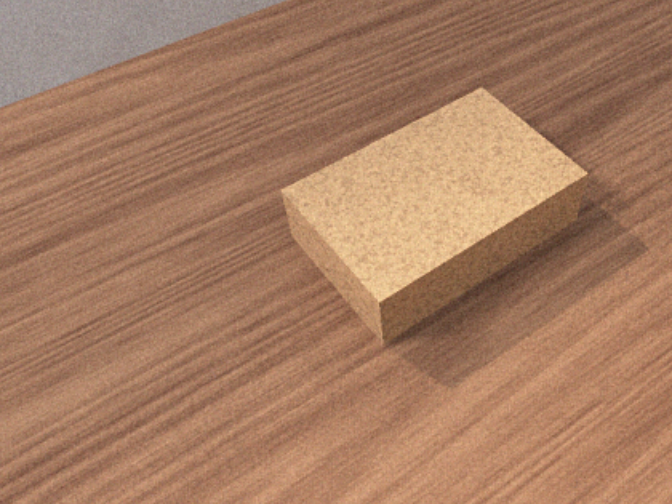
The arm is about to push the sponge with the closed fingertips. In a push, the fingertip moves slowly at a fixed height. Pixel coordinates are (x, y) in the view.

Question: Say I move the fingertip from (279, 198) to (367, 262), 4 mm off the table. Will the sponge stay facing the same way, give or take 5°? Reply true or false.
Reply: false
